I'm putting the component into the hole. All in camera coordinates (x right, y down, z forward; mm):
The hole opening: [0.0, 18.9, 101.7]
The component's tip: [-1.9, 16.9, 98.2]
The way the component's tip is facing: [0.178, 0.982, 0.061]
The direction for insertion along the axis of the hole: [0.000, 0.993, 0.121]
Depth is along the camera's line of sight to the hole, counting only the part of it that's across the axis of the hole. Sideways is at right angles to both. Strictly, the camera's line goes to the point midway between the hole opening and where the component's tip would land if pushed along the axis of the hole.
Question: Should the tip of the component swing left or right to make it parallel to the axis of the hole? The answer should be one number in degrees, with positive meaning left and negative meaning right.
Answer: 10

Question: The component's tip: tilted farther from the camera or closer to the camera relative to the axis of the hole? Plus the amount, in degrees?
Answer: Closer, 3°

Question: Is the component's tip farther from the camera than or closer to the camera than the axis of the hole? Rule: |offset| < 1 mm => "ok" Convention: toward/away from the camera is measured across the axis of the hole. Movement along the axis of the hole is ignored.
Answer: Closer

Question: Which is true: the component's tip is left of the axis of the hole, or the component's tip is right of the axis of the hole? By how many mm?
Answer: Left, 1.9 mm
